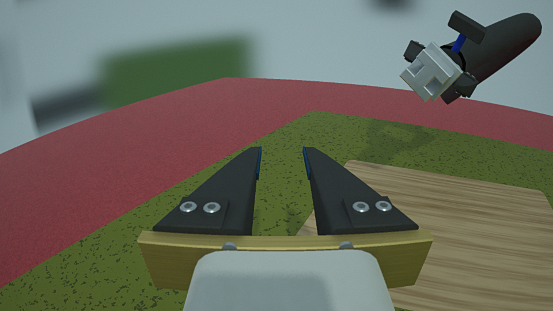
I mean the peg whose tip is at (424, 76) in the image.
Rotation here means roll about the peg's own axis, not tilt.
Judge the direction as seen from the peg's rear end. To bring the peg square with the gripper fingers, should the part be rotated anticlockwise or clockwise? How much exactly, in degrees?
clockwise, 15°
